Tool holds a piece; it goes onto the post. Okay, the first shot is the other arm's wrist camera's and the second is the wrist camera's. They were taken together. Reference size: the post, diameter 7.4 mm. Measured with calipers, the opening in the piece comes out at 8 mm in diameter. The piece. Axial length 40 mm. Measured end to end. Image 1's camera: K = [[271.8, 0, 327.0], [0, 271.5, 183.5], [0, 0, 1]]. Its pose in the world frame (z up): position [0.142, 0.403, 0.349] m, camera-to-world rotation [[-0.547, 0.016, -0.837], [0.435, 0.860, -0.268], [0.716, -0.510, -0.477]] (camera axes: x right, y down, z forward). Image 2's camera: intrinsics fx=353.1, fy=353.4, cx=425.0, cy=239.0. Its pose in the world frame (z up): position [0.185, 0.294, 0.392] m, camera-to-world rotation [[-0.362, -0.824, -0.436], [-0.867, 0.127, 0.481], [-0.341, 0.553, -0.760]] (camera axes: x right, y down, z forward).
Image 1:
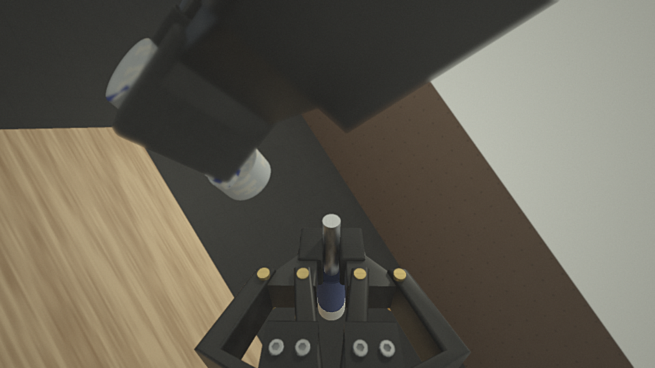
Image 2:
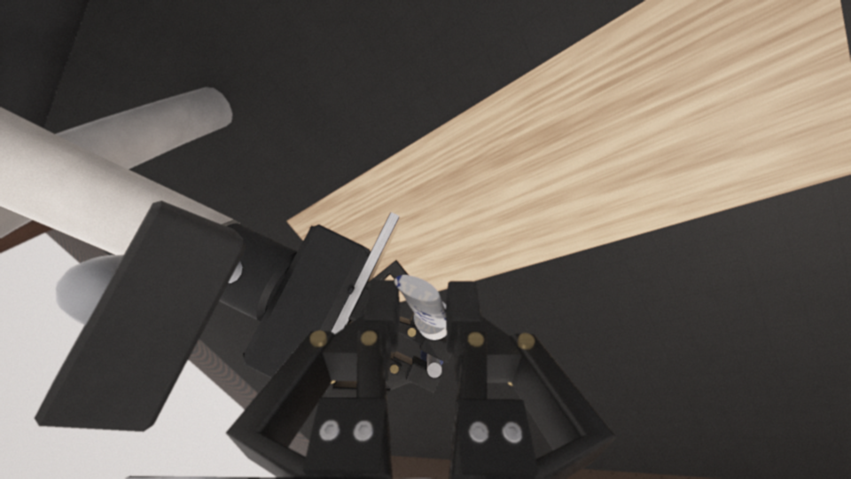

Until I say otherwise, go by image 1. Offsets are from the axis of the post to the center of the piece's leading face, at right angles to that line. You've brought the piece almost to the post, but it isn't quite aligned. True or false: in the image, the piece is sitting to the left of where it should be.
True
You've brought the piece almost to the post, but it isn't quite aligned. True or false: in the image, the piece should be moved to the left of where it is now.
False
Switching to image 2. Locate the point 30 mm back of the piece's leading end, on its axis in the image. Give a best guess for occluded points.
(421, 297)
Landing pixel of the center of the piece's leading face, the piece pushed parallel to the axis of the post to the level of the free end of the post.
(433, 314)
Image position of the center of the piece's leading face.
(435, 322)
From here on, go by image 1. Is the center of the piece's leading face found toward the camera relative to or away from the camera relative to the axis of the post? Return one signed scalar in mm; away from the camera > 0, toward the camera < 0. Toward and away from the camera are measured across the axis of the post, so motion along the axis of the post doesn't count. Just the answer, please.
-8.3
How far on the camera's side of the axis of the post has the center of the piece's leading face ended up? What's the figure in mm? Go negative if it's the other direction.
8.3
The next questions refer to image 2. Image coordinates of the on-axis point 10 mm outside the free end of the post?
(435, 375)
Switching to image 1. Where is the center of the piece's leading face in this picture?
(247, 177)
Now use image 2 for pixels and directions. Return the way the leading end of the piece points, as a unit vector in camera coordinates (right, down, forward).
[0.18, 0.49, 0.85]
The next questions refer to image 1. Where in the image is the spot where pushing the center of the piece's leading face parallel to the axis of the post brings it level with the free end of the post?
(264, 245)
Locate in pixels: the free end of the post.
(331, 220)
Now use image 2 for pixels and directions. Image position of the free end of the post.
(434, 370)
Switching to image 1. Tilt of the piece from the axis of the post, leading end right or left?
Right
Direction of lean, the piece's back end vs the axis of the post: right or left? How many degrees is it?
Left, 19.3°
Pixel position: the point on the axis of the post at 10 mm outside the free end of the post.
(331, 203)
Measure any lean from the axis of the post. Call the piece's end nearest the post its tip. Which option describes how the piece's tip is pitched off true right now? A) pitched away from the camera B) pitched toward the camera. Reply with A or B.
A
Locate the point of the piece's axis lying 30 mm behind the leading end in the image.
(171, 106)
